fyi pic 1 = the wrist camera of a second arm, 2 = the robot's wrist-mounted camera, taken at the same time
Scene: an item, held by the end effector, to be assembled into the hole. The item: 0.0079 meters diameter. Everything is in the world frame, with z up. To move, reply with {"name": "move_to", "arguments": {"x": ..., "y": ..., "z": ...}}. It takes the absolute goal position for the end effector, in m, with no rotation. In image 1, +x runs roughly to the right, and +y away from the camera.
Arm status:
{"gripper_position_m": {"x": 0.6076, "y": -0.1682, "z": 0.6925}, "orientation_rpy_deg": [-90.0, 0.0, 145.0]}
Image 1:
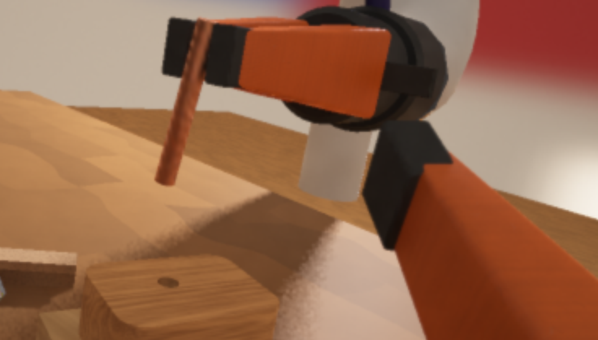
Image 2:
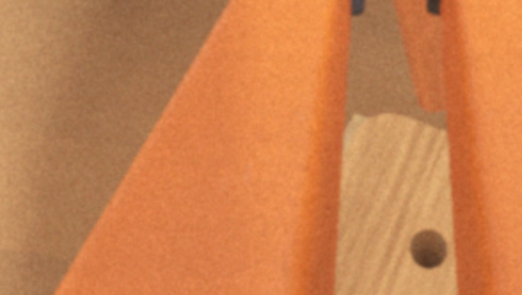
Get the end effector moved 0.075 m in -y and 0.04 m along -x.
{"name": "move_to", "arguments": {"x": 0.5676, "y": -0.2432, "z": 0.6925}}
